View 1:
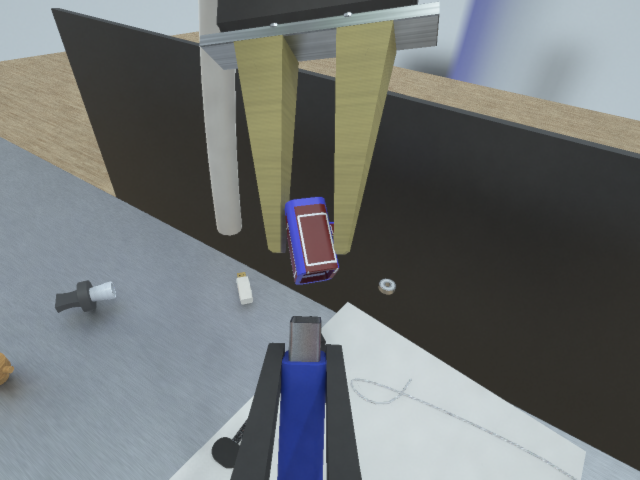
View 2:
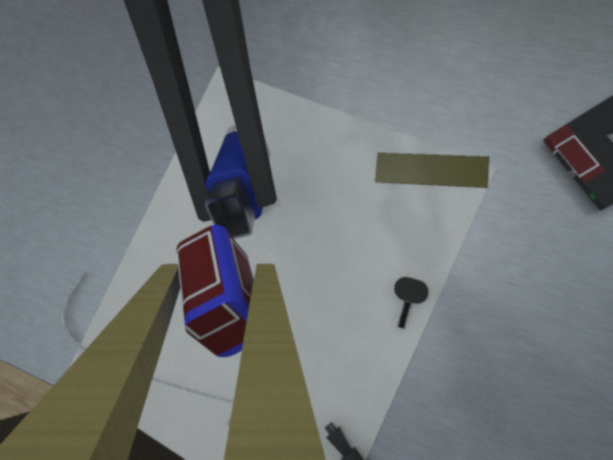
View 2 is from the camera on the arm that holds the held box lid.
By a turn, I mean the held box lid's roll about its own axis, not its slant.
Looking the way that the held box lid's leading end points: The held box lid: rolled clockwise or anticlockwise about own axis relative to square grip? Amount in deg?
Anticlockwise, 23 degrees
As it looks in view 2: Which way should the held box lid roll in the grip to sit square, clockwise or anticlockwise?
Clockwise
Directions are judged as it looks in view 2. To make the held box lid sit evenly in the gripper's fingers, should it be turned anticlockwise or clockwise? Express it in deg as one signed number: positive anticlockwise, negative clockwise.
-23
